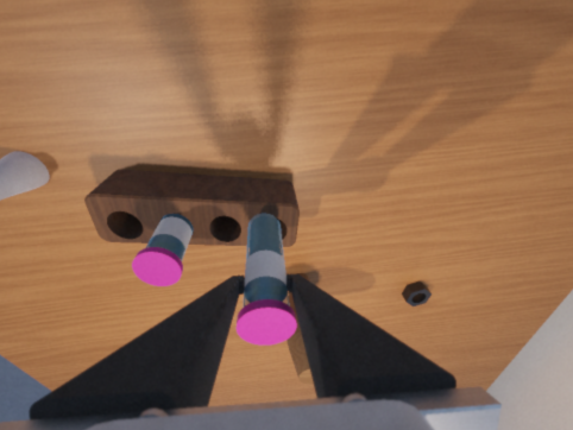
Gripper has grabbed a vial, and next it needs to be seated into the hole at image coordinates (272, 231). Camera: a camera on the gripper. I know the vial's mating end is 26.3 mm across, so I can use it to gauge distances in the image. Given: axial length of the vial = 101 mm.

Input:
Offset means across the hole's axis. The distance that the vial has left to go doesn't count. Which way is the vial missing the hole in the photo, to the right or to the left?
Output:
It's missing it to the left.
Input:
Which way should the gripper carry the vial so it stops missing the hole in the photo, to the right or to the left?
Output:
It should carry it to the right.
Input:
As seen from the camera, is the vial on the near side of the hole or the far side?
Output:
near
